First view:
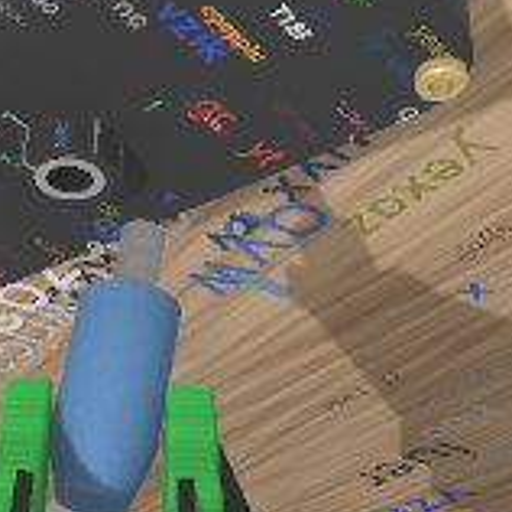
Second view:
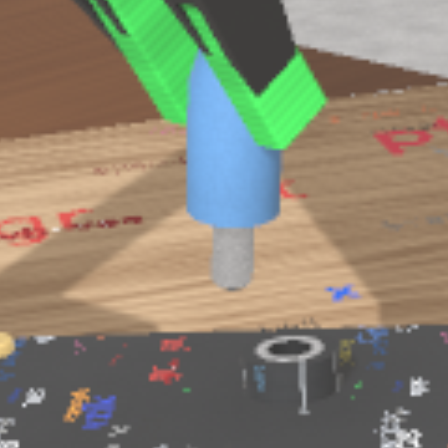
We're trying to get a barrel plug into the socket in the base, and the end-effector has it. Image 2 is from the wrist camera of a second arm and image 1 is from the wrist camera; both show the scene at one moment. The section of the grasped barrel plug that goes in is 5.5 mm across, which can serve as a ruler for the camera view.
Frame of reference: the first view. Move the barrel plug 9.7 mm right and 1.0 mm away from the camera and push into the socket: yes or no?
No. That move goes the wrong way. Tilt the barrel plug's back end 8° right, pivoting on its leading end. Shift the barrel plug 9.7 mm left and 1.0 mm away from the camera. Then guide it straight in.
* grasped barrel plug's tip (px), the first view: (145, 227)
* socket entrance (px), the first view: (69, 179)
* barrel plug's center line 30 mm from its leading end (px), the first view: (101, 454)
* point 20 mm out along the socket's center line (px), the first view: (59, 319)
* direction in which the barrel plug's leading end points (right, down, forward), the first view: [0.16, -0.87, 0.47]
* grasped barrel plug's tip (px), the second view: (232, 284)
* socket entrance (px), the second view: (289, 348)
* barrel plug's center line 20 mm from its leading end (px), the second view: (234, 145)
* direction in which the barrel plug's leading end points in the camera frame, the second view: [-0.05, 0.90, 0.44]
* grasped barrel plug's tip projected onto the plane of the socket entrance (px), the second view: (236, 334)
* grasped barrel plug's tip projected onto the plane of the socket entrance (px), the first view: (146, 179)
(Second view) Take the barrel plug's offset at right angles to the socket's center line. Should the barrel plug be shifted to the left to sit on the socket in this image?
No
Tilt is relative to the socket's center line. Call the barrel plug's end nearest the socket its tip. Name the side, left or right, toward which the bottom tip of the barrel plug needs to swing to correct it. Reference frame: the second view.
right
